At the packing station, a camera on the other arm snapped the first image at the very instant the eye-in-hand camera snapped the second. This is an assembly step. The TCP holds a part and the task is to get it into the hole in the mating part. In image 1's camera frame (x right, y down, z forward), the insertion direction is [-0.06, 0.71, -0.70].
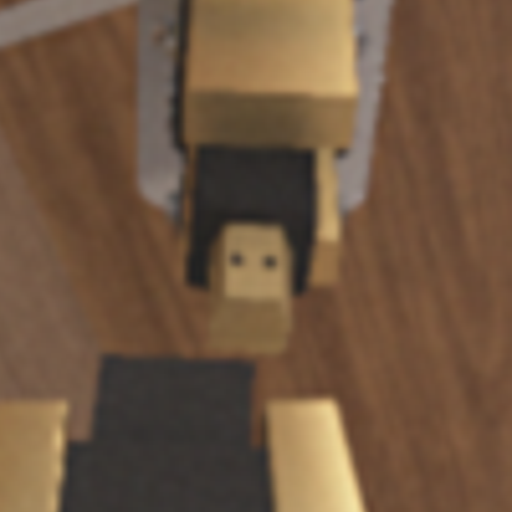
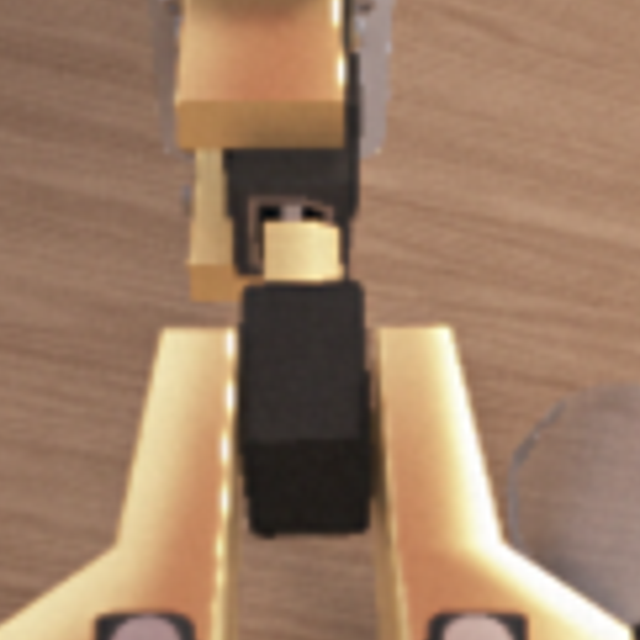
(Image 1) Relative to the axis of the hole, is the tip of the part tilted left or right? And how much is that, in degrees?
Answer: 0 degrees

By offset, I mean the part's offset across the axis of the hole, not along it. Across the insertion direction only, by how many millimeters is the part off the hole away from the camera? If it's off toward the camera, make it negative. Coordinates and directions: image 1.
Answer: -1 mm

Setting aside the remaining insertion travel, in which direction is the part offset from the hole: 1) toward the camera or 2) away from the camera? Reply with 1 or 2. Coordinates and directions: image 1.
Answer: 1
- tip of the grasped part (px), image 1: (248, 325)
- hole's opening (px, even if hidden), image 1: (176, 407)
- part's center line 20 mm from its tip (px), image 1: (251, 209)
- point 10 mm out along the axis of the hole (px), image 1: (182, 339)
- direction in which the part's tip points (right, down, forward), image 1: [-0.06, 0.71, -0.70]
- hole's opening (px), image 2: (291, 233)
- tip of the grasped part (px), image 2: (303, 250)
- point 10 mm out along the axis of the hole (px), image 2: (291, 291)
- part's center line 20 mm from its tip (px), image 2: (305, 388)
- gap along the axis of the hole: 11 mm
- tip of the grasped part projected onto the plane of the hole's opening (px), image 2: (302, 185)
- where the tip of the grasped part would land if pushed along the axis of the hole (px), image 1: (247, 401)
